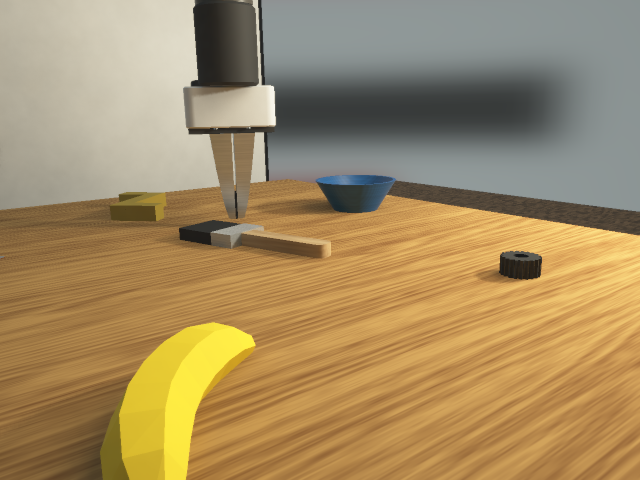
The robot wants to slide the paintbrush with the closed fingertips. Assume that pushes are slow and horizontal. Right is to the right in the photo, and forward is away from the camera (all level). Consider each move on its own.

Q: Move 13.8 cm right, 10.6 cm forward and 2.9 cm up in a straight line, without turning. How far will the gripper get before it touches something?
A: About 10.6 cm

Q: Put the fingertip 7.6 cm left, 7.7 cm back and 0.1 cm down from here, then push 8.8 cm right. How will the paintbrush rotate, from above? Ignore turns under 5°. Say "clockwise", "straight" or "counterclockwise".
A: clockwise

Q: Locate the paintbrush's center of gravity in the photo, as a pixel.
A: (244, 236)
